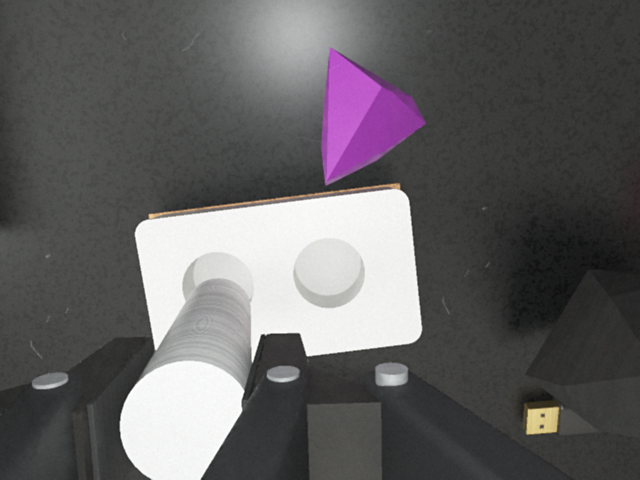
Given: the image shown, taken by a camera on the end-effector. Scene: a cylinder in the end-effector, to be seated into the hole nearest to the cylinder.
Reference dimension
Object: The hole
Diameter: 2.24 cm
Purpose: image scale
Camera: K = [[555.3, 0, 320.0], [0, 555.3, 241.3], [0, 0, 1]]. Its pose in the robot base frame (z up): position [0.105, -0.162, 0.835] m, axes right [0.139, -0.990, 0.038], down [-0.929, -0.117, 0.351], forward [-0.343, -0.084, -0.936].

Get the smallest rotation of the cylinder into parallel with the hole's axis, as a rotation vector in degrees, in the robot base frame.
[-6, -5, 1]

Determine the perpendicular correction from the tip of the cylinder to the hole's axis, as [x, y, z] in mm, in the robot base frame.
[3.9, 2.4, -0.9]

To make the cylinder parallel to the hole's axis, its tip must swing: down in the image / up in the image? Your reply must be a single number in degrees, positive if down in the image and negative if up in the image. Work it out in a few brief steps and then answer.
Tip at [218, 310]
50 mm back along its center line: [204, 360]
If it were straight, that would be at [176, 377]
The difference has a component of 16.0 px up in the image
At about 4.71 px/mm, that's 16.0 / 4.71 = 3.4 mm
Its rear end leans asin(3.4 / 50) = 4° that way, so its tip points down in the image
So: -4

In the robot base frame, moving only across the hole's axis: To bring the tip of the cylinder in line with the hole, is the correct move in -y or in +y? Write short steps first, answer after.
Move right ≈ -1.9 mm, along [0.14, -0.99, 0.03]
Move down in the image ≈ -4.3 mm, along [-0.97, -0.13, 0.21]
y: -1.9 × -0.99 + -4.3 × -0.13 = 2.4 mm
So: +y

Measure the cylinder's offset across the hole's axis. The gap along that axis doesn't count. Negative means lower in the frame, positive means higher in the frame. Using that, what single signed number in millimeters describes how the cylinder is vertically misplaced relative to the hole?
-4.3 mm

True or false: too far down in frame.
True

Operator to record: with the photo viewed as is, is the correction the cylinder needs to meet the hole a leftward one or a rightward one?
Leftward

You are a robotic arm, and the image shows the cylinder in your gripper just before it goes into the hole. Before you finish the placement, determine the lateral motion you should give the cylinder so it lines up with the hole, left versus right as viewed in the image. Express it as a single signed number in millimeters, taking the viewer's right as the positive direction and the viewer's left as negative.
-1.9 mm

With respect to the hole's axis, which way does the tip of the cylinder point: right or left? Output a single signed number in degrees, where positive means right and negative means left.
-7

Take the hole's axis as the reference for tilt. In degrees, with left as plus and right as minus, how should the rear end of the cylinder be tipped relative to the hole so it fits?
+7°

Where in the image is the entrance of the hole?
[218, 287]

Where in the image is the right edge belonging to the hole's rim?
[254, 287]

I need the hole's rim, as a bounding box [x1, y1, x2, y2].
[181, 251, 254, 322]

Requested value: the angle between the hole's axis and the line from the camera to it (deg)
16 degrees

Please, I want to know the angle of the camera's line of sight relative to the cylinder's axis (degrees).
12 degrees

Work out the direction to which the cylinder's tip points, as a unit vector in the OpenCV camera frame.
[-0.13, -0.08, 0.99]

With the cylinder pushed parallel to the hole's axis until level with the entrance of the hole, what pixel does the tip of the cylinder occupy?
[224, 300]

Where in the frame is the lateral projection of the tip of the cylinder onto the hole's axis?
[211, 296]
